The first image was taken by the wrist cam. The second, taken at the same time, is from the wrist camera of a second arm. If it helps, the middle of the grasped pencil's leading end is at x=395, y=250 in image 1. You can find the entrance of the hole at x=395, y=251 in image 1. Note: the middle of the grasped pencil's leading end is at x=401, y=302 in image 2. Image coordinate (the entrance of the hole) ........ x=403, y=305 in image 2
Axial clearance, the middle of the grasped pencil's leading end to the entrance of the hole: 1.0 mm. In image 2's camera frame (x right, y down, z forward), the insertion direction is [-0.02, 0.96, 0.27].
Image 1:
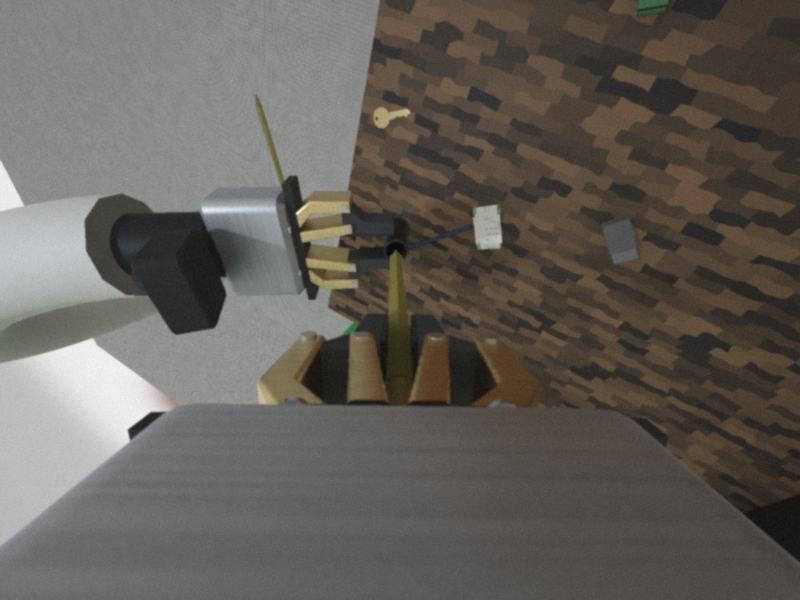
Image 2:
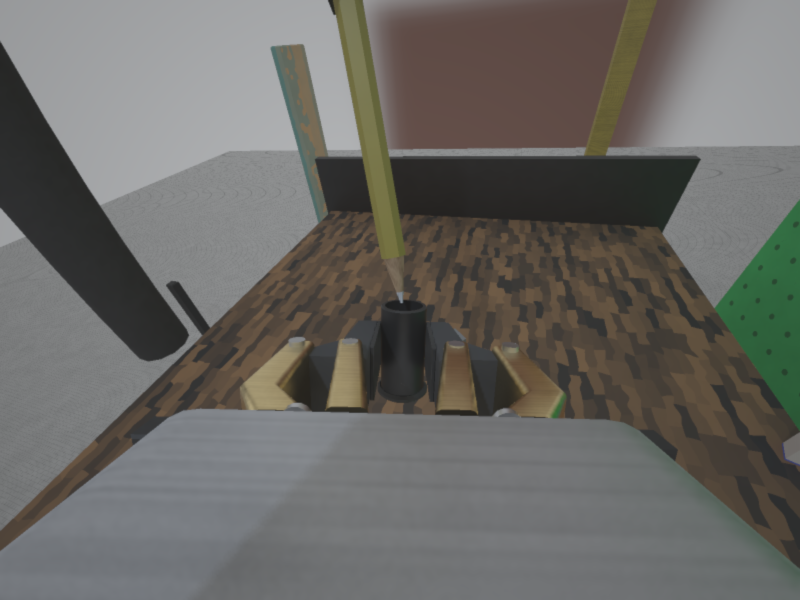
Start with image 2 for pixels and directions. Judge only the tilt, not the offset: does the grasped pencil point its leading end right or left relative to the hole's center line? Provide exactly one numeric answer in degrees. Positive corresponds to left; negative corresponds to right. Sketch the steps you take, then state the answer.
Leading end at x=401, y=302
50 mm back along its center line: x=377, y=163
If it were straight, that would be at x=404, y=160
The difference has a component of 27.7 px left
At about 2.94 px/mm, that's 27.7 / 2.94 = 9.4 mm
Its back end leans asin(9.4 / 50) = 11° that way, so its leading end points right
Final answer: -11
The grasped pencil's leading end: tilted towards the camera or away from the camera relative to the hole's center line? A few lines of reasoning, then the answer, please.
If it were straight, the grasped pencil would be seen about 74° from end-on
It's seen about 76° from end-on
Its back end leans 76 - 74 = 2° away from the camera, so its leading end points towards the camera
Final answer: Towards
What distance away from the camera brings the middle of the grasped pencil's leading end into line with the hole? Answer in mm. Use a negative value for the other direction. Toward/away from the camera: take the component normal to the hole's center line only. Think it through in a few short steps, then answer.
Image 2: leading end at x=401, y=302, hole at x=403, y=305
Image 1: leading end at x=395, y=250, hole at x=395, y=251
Let g be the gap along the axis, d the offset away from image 2's camera, and s the offset to the right in image 2
s ≈ -0.8 mm
In image 2 it looks 0.9 mm out along the axis: 0.96 g + 0.29 d = 0.9
In image 1 it looks 0.0 mm across the axis (right is positive): 1.0 d + 0.05 s = 0.0
Solving: g = 0.9 mm, d = 0.0 mm
Final answer: 0.0
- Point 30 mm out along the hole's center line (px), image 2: x=405, y=224
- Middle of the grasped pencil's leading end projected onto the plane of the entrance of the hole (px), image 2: x=401, y=305
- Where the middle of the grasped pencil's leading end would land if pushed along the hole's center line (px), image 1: x=395, y=250
